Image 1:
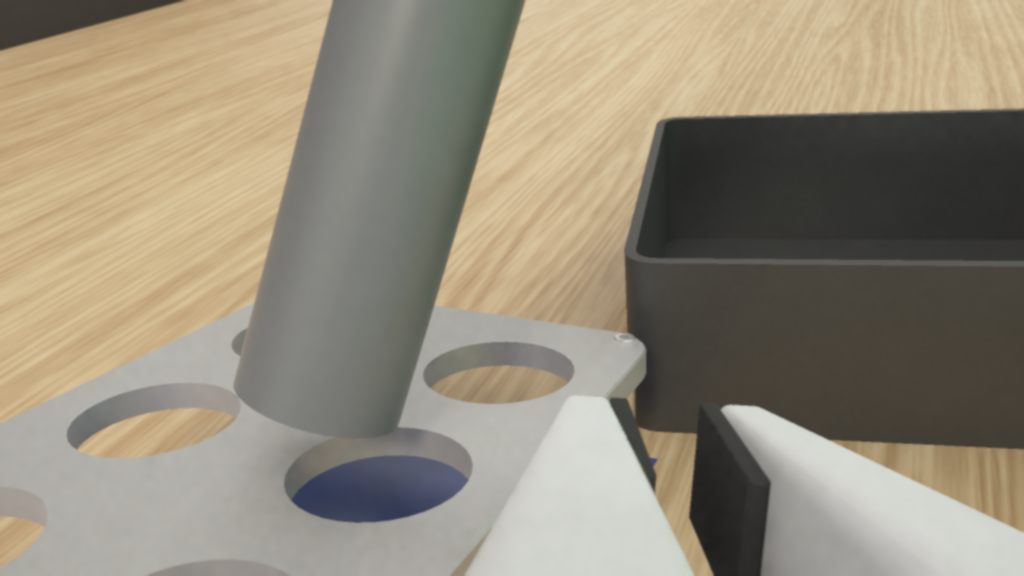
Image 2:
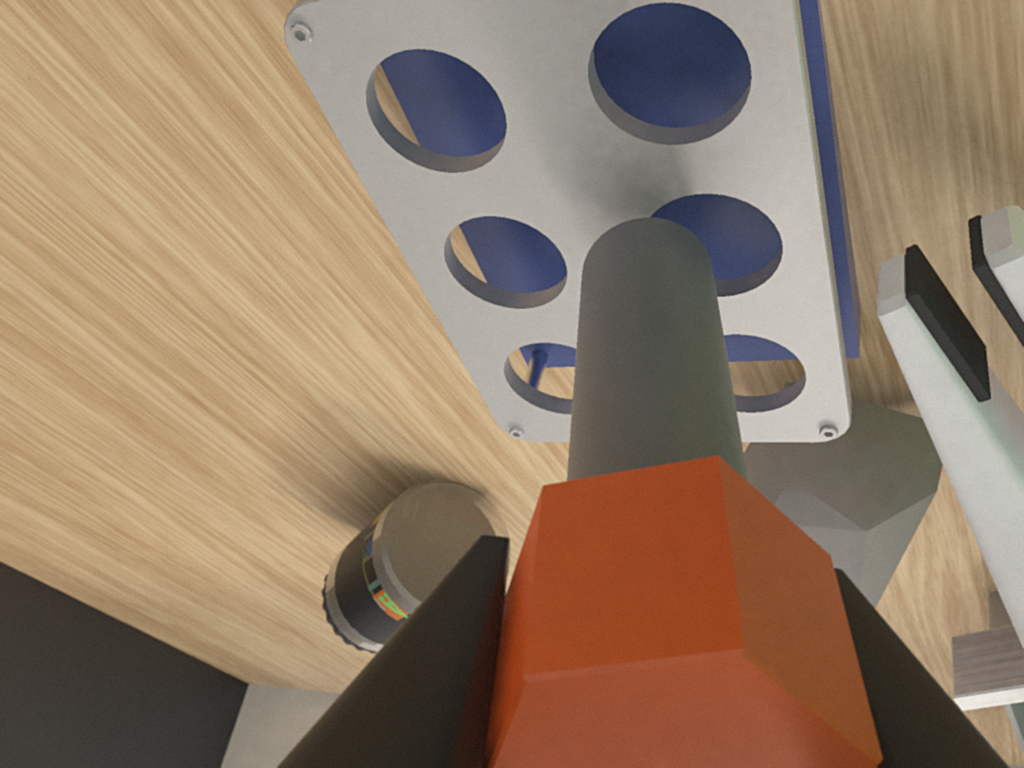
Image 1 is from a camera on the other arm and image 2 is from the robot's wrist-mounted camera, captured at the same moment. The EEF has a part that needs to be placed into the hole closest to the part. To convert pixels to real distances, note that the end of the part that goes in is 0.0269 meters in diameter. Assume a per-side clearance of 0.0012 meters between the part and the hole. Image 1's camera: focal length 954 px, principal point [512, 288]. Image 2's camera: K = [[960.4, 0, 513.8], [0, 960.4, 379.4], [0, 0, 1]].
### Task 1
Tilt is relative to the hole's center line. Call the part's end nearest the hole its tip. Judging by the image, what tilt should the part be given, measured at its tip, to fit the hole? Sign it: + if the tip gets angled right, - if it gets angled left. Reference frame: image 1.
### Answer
20°
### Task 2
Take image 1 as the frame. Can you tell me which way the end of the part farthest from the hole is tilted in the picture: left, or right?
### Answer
Right
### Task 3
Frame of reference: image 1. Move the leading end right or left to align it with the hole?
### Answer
Right
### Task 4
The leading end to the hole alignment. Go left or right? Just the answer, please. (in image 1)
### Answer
Right
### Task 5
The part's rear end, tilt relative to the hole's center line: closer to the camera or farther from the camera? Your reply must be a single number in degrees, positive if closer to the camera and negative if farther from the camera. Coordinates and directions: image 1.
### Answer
-3
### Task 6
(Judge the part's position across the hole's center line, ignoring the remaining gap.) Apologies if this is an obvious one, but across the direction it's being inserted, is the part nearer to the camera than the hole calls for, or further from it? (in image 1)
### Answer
further
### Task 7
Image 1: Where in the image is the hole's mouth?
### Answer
[379, 470]
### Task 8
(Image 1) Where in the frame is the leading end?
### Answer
[318, 400]
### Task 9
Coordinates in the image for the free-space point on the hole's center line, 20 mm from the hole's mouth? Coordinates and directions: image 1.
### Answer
[369, 352]
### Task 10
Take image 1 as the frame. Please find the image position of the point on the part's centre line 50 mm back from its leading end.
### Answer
[403, 95]
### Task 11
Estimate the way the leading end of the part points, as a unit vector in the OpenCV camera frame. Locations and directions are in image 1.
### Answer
[-0.29, 0.94, 0.20]
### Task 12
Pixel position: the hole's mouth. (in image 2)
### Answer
[710, 248]
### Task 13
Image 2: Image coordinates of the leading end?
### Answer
[646, 277]
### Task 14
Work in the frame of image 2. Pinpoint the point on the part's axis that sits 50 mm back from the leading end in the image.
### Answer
[653, 420]
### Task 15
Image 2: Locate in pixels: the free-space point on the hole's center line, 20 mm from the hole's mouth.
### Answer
[698, 318]
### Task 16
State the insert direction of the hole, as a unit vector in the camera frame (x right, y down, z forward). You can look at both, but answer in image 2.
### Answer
[0.24, -0.77, 0.59]
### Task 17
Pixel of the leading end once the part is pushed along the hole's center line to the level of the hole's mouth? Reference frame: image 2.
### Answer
[653, 247]
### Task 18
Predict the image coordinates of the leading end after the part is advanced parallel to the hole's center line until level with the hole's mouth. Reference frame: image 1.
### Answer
[323, 451]
